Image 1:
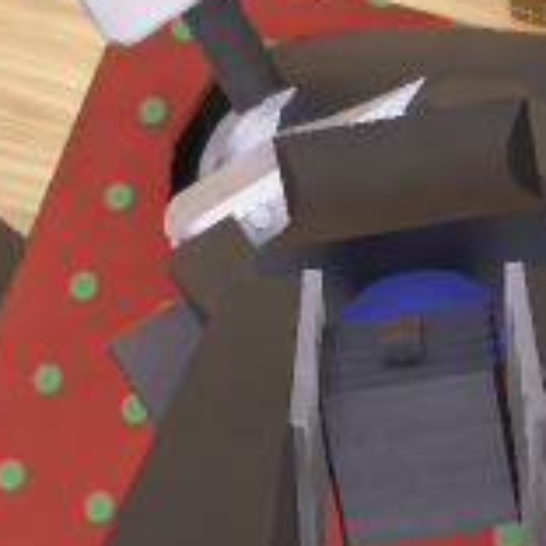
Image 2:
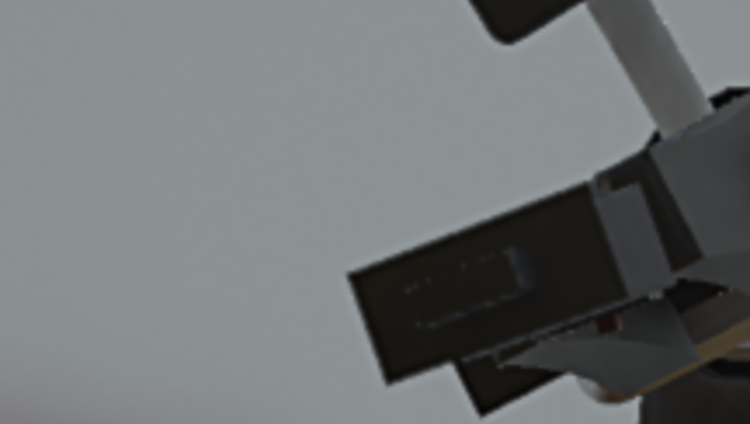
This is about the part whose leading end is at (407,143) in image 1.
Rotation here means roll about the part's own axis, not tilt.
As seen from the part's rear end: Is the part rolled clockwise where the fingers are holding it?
no
